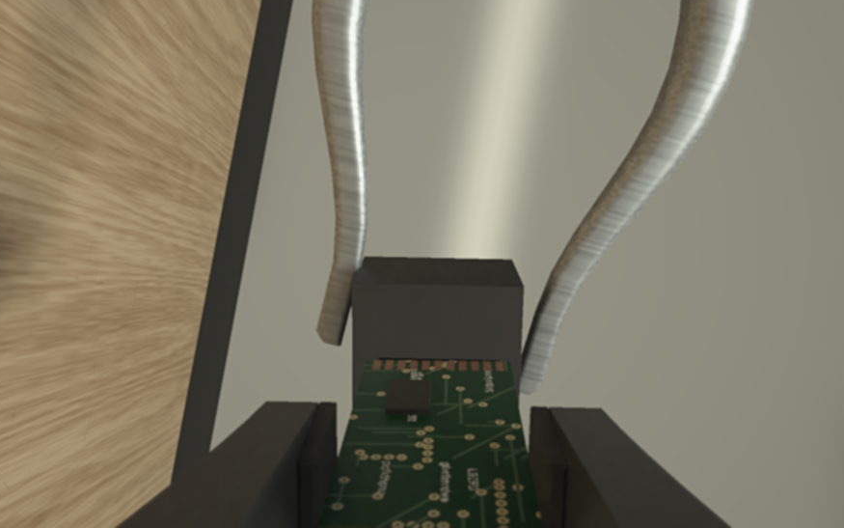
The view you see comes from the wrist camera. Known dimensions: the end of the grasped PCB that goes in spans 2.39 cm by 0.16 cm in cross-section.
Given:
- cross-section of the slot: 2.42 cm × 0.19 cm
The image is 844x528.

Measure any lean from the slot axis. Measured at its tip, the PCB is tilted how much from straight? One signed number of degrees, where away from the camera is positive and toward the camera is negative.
-2°
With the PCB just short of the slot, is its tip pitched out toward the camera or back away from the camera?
Out toward the camera
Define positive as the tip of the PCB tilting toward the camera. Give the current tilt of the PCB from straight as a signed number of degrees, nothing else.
2
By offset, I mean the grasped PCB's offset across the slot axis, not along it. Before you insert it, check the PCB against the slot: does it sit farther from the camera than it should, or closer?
Closer
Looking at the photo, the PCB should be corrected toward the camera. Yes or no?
No
